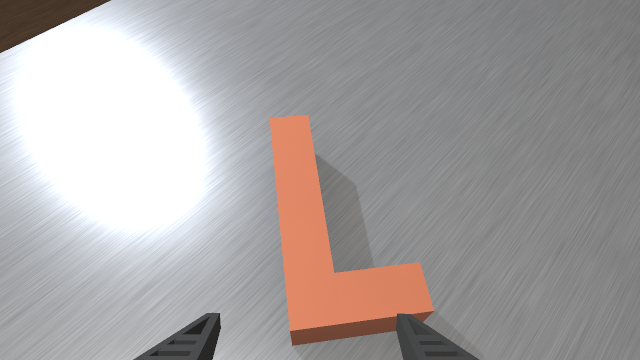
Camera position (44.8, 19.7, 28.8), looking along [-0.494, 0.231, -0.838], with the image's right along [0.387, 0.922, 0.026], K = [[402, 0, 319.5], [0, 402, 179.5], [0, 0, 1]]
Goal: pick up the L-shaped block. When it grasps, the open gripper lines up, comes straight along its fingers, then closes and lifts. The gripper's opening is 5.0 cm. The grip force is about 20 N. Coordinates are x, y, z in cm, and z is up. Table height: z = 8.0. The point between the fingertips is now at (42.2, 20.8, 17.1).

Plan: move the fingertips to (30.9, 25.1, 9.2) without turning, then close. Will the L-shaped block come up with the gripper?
Yes

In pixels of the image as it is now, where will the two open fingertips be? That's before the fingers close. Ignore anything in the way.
(263, 149) and (345, 150)
